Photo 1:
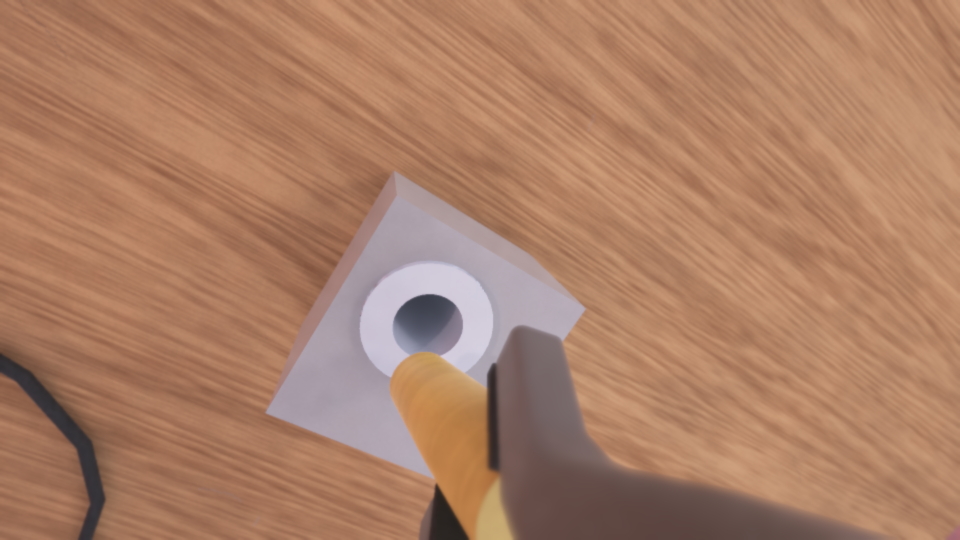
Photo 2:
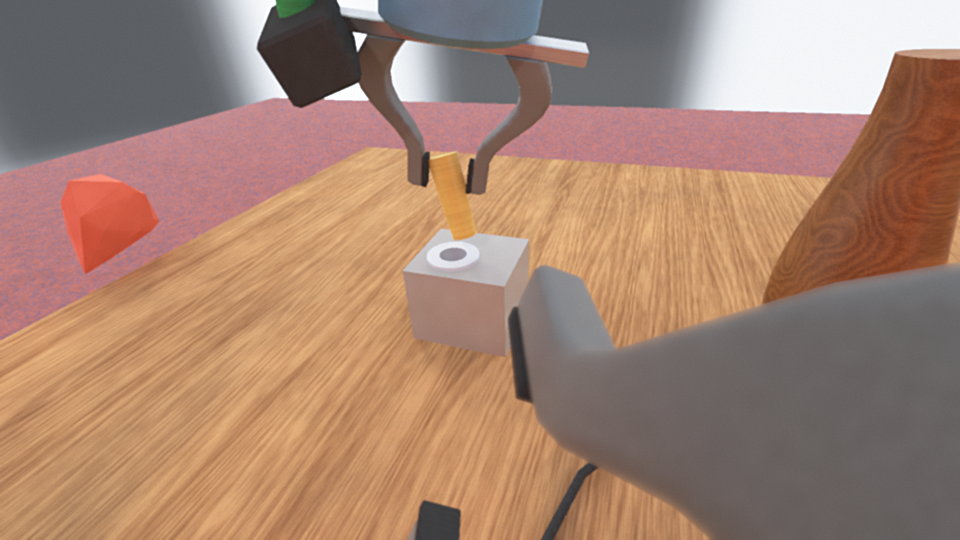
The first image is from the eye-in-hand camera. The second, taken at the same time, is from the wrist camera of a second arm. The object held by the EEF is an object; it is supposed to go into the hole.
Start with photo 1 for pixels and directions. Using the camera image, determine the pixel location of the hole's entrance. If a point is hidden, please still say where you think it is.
(428, 327)

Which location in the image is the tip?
(421, 383)

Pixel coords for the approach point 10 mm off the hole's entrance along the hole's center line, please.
(432, 348)

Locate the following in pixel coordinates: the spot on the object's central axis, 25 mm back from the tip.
(474, 442)

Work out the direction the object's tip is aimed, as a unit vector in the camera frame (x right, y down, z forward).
[-0.43, -0.13, 0.89]

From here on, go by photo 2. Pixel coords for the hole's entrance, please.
(453, 254)

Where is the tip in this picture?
(464, 236)

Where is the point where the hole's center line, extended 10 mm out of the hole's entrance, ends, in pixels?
(451, 237)

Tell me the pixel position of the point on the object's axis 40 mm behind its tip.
(444, 160)

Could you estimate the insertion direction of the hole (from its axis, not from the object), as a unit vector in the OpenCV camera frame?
[0.05, 0.85, 0.53]

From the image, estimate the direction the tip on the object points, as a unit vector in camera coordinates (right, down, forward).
[0.25, 0.91, 0.32]

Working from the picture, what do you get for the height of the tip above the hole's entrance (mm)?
11 mm

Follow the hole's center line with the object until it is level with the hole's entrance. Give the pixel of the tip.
(466, 254)

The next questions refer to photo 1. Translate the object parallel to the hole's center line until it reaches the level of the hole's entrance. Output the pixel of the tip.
(417, 356)

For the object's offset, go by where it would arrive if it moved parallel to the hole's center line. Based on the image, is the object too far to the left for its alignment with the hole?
Yes

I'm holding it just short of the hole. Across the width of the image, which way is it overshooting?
To the left.

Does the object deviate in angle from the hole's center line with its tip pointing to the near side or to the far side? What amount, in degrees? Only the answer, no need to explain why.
Far side, 7°

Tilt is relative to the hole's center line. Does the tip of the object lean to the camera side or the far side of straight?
It leans to the far side, by 7°.

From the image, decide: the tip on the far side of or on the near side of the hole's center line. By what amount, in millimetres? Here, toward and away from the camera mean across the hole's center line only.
Far side, 6 mm

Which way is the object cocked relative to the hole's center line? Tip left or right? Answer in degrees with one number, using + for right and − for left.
-15

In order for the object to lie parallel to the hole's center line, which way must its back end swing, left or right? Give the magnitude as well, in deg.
Left, 15°
